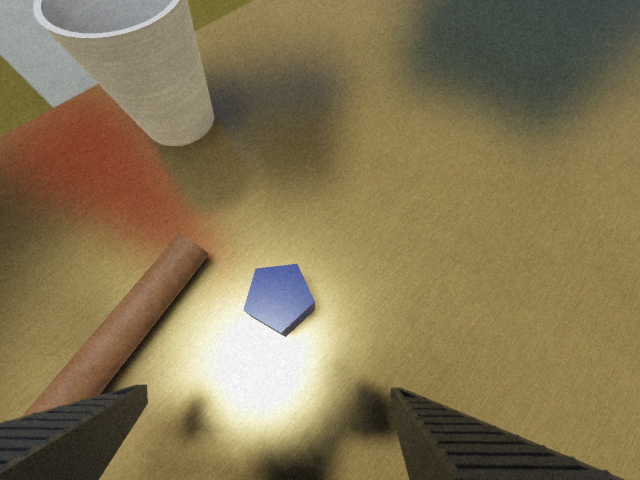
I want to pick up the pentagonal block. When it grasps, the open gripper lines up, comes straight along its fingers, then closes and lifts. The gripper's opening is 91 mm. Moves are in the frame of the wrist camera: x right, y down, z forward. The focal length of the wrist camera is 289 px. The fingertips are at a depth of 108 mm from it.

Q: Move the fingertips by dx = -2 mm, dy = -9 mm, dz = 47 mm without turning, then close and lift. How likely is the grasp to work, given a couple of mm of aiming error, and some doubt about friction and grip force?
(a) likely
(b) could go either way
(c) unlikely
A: c

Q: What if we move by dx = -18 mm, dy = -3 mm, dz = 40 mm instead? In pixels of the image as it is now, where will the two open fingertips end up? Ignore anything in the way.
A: [158, 345] and [336, 347]

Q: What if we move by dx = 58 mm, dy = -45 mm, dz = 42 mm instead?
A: [307, 265] and [482, 267]

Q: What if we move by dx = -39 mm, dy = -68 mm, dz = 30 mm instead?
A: [103, 218] and [293, 220]
